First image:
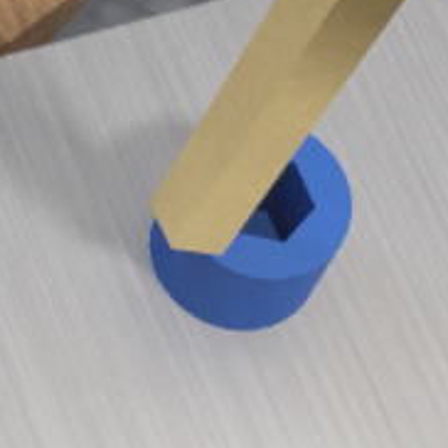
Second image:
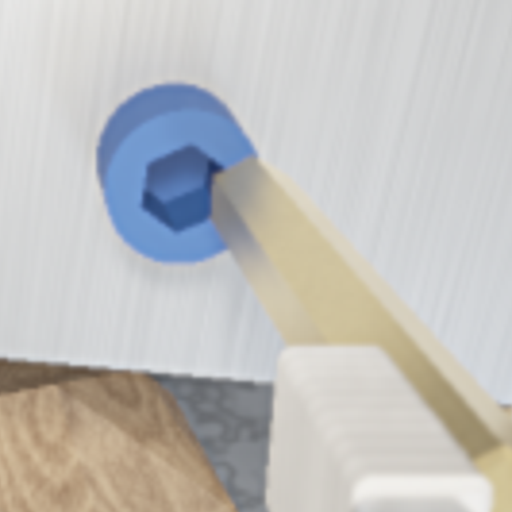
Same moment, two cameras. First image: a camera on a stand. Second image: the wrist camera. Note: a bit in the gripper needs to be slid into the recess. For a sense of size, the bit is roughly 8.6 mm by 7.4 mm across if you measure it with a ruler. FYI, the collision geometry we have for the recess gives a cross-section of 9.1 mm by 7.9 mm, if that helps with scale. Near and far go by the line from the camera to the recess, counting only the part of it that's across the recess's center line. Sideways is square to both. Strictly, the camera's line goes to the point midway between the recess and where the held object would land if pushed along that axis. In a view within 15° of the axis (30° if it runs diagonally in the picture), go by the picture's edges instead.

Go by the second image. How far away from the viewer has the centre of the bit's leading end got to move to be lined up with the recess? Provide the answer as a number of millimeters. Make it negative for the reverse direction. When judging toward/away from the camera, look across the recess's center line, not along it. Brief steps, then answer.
The second image: tip at (249, 197), recess at (184, 189)
The first image: tip at (197, 213), recess at (263, 196)
Let g be the gap along the axis, d the offset away from the second image's camera, and s the offset to the right in the second image
s ≈ 5.1 mm
In the second image it looks 3.4 mm out along the axis: 0.32 g + 0.95 d - 0.05 s = 3.4
In the first image it looks -3.9 mm out along the axis: 0.49 g + 0.09 d - 0.87 s = -3.9
Solving: g = 0.4 mm, d = 3.7 mm
Final answer: -3.7
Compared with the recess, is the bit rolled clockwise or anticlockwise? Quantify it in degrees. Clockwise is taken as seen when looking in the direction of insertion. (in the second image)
6° anticlockwise
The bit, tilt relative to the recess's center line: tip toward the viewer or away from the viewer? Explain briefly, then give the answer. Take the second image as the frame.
If it were straight, the bit would be seen about 20° from end-on
It's seen about 17° from end-on
Its back end leans 20 - 17 = 3° toward the viewer, so its tip points away from the viewer
Final answer: Away
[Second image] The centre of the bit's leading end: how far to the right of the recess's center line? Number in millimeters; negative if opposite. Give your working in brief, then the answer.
Tip at (249, 197), recess at (184, 189)
Gap along the axis ≈ 0.4 mm
Pushed straight in, it lands at (248, 196)
Its miss has a component of 54.0 px to the right
Scale that way ≈ 10.54 px/mm
Offset = 54.0 / 10.54 = 5.1 mm
Final answer: +5.1
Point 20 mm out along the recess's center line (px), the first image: (322, 87)
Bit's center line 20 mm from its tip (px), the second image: (290, 251)
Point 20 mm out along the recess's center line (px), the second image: (215, 258)
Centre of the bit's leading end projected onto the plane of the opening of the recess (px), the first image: (196, 215)
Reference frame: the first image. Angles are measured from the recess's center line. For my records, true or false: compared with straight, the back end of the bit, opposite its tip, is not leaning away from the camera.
True
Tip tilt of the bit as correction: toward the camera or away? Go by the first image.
As correction, the tip should be tilted 2° toward the camera.
